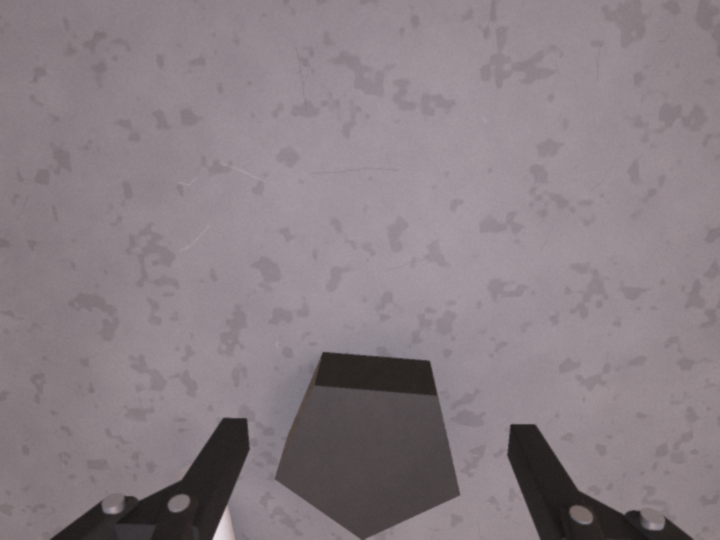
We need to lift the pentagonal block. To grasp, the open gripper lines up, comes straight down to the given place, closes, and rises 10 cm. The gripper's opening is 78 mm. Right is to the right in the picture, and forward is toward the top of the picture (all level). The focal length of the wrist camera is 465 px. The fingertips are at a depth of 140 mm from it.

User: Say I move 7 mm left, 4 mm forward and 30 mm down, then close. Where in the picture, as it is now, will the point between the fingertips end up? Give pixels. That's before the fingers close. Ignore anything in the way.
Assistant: (358, 374)

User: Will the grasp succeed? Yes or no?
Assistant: Yes
